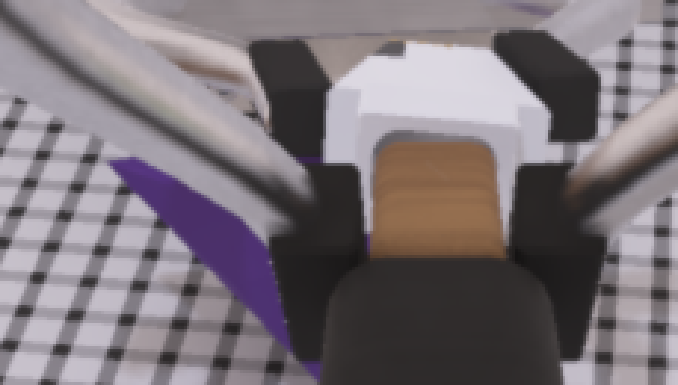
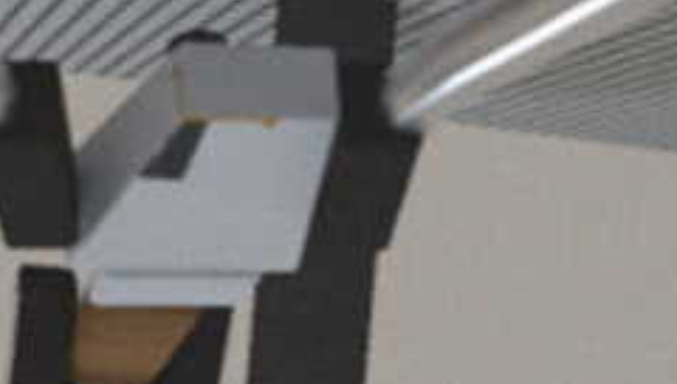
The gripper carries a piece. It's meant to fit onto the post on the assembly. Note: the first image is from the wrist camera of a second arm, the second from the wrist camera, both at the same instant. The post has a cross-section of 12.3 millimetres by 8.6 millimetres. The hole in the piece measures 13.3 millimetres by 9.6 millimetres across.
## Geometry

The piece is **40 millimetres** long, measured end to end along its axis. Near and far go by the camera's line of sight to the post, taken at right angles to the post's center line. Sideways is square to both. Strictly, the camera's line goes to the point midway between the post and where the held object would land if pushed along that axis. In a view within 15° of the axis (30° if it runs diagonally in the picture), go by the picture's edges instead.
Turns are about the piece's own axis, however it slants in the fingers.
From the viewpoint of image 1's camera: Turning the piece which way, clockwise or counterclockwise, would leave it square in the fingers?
counterclockwise
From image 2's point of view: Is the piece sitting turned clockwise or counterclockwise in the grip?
counterclockwise
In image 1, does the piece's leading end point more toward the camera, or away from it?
toward
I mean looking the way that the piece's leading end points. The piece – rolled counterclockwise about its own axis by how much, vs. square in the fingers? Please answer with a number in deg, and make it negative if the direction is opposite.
4
